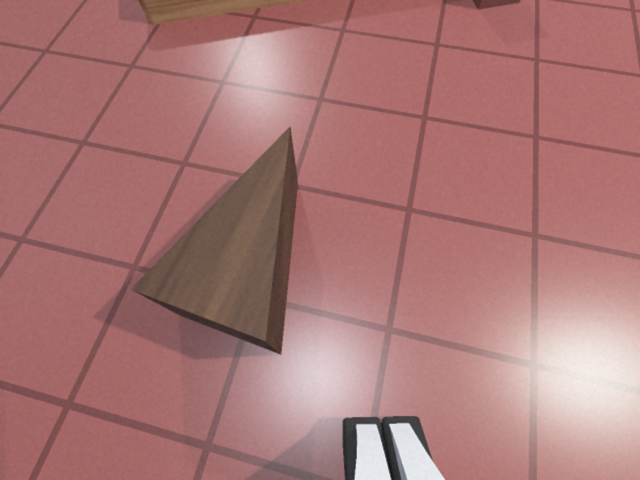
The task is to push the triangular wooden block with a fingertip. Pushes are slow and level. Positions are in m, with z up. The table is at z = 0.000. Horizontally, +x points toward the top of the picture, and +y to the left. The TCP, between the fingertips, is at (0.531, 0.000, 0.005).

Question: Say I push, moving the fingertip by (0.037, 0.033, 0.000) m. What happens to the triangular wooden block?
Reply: It slides, and turns clockwise by about 35° (seen from above).
